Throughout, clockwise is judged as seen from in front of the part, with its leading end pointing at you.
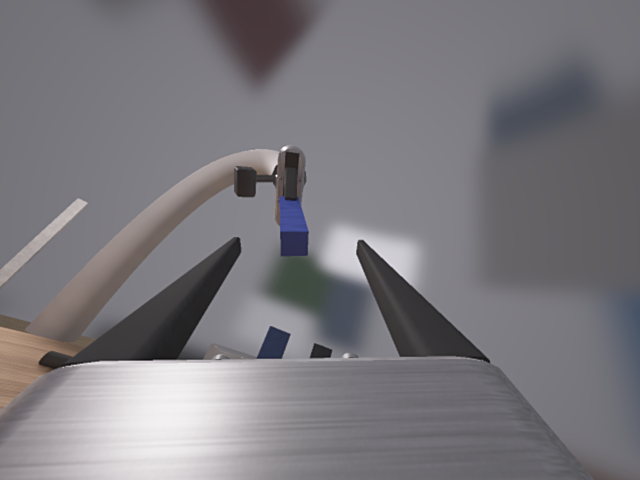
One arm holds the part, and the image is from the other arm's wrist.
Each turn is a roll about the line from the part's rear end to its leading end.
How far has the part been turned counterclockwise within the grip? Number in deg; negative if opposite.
4
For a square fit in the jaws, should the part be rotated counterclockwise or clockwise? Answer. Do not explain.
clockwise
